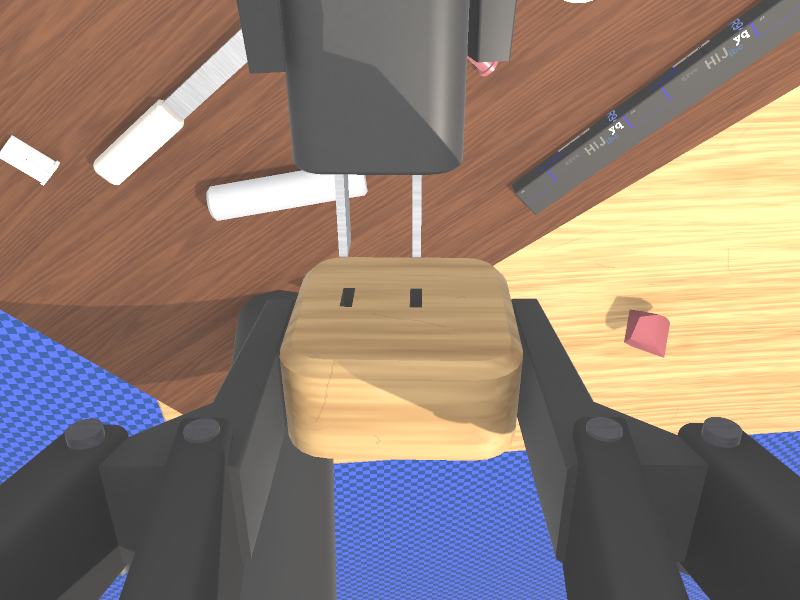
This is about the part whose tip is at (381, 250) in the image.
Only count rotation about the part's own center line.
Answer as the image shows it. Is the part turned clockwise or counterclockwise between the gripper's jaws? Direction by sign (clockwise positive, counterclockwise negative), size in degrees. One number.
11

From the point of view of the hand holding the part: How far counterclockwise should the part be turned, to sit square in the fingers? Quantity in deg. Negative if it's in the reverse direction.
11

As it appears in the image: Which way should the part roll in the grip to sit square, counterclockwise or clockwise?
counterclockwise
